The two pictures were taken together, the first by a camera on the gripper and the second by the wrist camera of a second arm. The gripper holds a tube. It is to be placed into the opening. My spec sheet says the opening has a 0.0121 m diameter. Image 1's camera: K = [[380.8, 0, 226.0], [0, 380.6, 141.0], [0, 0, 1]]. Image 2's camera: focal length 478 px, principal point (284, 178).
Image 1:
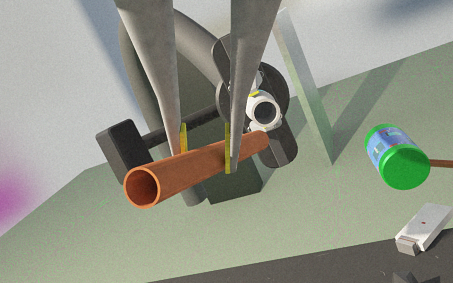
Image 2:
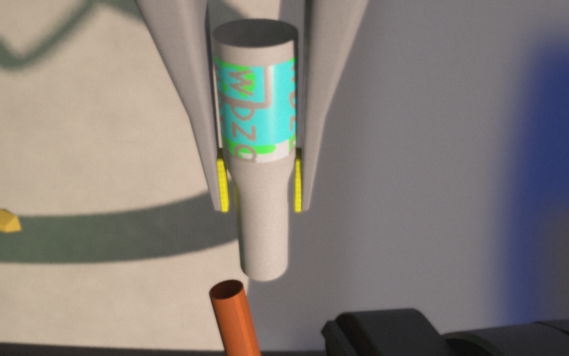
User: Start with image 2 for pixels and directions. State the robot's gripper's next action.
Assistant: Tilt the tube's back end 8 degrees to the left and 17 degrees further from the camera, pivoting on its tip. Move the tube 12.0 mm to the right and 7.7 mm further from the camera. Then push it straight in.
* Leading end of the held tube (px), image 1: (258, 140)
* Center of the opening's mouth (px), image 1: (265, 113)
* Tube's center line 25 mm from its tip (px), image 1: (244, 146)
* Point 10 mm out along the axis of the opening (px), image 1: (267, 114)
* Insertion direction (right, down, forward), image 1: [0.03, -0.17, 0.99]
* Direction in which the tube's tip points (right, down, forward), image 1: [0.35, -0.11, 0.93]
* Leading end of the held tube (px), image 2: (226, 289)
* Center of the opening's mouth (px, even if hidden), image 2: (263, 262)
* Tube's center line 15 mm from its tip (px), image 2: (236, 330)
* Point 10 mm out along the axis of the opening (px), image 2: (264, 284)
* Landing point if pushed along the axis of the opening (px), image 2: (225, 285)
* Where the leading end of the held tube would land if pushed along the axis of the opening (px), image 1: (258, 139)
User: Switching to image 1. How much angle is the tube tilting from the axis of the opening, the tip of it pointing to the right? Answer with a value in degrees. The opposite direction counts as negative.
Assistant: 19
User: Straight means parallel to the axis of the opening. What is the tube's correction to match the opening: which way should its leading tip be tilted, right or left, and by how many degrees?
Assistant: Left, 19 degrees
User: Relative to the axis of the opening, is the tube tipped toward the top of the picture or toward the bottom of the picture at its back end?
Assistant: Up
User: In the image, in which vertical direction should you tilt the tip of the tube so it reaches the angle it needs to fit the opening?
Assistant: Up
